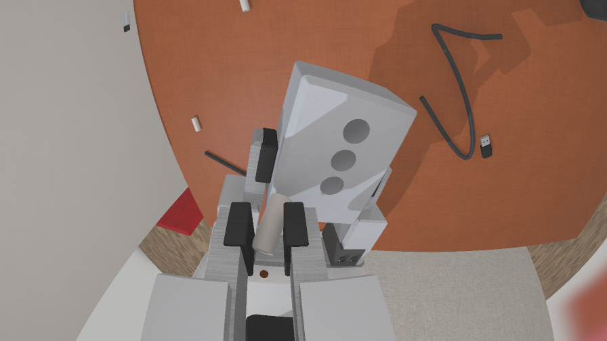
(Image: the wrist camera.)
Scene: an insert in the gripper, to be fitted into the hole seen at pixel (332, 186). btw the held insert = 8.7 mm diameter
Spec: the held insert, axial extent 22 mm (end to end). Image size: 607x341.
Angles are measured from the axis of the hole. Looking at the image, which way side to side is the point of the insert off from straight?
Right

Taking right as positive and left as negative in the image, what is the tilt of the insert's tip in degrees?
26°

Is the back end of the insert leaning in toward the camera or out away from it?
away

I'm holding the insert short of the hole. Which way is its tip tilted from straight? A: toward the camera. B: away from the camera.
A

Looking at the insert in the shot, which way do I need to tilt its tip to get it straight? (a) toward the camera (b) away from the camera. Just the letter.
b

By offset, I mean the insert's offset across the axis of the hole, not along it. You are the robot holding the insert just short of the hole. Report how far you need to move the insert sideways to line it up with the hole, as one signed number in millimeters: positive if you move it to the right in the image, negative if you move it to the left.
+20 mm

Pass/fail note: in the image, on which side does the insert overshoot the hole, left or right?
Left
